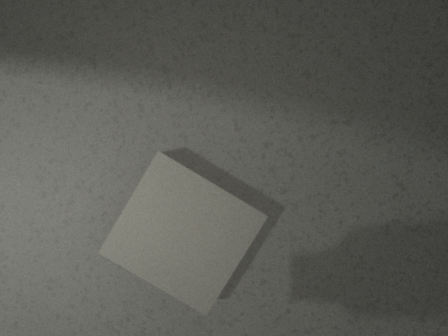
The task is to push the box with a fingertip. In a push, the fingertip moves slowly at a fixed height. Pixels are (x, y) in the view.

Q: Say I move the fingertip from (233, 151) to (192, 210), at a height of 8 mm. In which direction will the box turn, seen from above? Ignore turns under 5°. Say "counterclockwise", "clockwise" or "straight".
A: straight
